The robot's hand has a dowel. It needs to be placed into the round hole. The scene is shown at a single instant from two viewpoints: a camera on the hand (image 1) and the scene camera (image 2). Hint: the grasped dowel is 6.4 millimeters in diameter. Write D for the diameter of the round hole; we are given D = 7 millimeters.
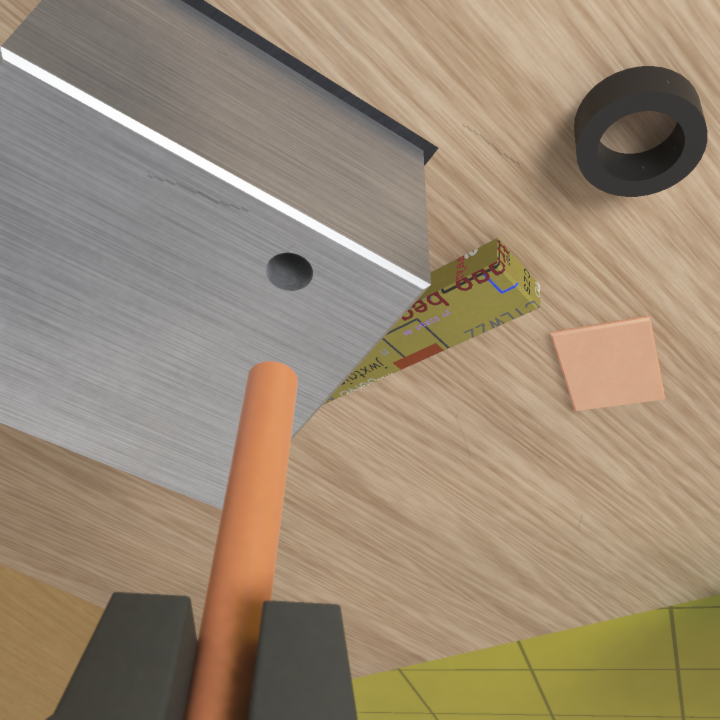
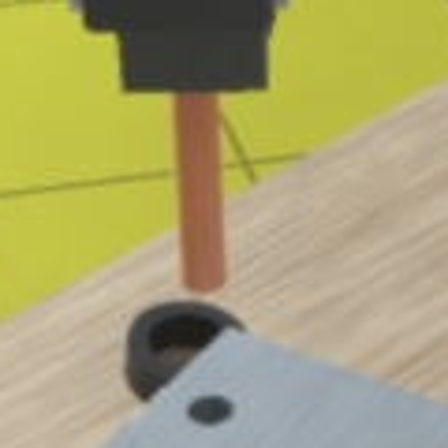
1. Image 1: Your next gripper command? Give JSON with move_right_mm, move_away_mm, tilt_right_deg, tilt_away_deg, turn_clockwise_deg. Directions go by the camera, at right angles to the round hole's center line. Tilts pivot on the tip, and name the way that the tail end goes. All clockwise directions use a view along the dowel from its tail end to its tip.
{"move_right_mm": 0.0, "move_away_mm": 0.0, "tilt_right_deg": 0, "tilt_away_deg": 0, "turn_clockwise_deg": 0}
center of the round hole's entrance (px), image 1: [289, 272]
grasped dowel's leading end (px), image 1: [272, 379]
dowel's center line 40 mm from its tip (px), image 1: [225, 686]
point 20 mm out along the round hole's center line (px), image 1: [275, 364]
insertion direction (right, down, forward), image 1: [0.03, -0.68, 0.74]
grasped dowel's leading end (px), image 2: [203, 280]
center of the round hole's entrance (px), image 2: [210, 410]
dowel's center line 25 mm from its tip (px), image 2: [196, 125]
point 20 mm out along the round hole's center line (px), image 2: [204, 297]
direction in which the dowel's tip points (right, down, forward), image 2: [0.07, 0.76, 0.65]
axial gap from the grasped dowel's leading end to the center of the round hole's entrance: 22.8 mm
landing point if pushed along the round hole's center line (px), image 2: [210, 410]
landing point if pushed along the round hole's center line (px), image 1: [289, 271]
